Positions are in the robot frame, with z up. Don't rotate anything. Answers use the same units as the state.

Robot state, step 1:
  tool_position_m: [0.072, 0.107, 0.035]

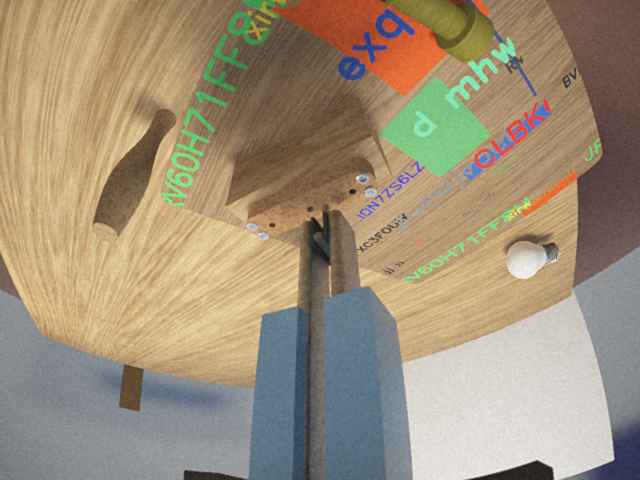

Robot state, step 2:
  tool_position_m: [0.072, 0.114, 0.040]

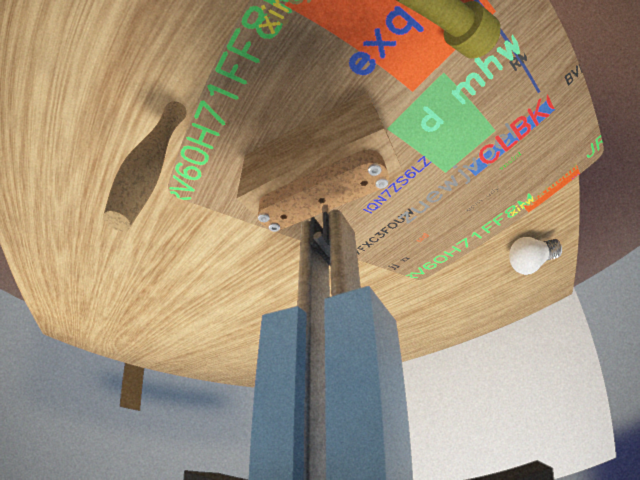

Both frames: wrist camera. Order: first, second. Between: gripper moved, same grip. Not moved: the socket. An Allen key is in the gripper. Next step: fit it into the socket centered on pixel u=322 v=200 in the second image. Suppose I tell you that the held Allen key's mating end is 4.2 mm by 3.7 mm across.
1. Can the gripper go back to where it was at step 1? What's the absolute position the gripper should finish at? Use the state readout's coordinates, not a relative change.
[0.072, 0.107, 0.035]
